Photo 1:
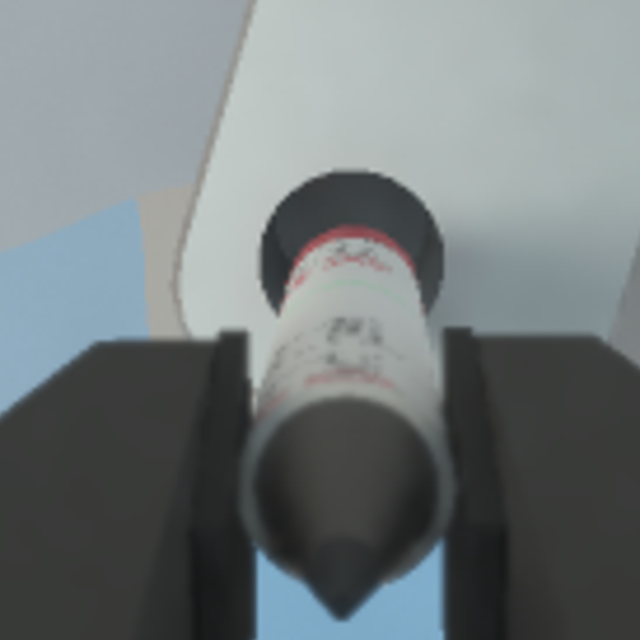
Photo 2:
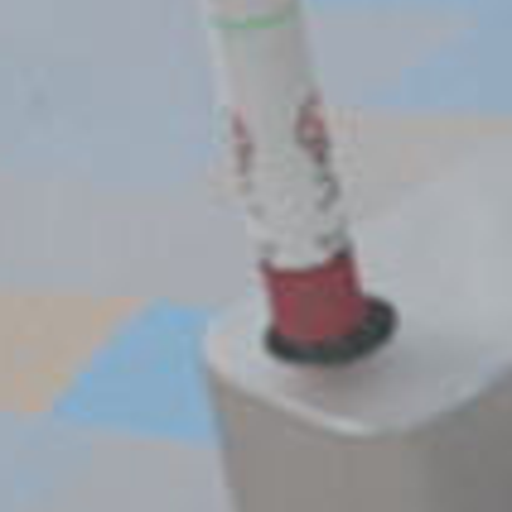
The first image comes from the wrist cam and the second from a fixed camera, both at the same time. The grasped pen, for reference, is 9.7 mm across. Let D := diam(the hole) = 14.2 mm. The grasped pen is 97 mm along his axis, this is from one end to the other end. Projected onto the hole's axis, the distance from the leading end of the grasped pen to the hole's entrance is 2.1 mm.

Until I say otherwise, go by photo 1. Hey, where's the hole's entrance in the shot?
x=351, y=262
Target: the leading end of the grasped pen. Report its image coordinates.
x=353, y=288
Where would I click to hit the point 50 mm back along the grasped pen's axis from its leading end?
x=349, y=395
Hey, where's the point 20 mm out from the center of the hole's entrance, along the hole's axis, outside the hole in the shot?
x=351, y=293
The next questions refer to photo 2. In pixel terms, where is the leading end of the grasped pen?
x=320, y=321
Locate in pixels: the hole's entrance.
x=331, y=329
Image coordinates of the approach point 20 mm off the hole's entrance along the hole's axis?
x=297, y=165
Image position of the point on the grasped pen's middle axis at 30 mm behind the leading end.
x=266, y=71
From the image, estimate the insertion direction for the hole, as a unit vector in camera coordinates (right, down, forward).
[0.12, 0.85, 0.52]
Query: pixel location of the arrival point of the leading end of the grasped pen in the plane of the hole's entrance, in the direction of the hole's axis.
x=323, y=338
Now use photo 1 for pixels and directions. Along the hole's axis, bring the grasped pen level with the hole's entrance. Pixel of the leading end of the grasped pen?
x=353, y=285
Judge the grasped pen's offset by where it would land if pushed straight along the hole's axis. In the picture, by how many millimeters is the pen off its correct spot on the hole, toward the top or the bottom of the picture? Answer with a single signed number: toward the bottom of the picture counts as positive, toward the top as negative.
+1.8 mm
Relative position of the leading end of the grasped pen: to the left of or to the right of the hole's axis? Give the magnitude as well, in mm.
right, 0.1 mm
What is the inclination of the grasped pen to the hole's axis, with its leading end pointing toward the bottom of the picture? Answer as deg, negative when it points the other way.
0
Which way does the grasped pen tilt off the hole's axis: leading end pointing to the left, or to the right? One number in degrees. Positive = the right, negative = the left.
0
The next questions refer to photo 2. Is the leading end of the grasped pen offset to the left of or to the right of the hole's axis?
left
